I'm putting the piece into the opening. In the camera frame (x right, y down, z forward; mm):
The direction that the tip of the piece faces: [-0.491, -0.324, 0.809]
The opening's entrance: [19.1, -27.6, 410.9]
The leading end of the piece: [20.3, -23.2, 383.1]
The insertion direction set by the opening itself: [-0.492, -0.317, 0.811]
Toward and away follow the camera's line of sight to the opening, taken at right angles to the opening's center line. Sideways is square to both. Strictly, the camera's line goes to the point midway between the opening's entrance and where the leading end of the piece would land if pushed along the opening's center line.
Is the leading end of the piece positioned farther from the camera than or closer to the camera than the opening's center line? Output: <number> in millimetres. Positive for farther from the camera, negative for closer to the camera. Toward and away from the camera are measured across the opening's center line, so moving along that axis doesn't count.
-14
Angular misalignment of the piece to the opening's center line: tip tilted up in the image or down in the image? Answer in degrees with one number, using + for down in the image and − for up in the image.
0
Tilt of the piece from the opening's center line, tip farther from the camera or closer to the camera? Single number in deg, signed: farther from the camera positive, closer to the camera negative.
0
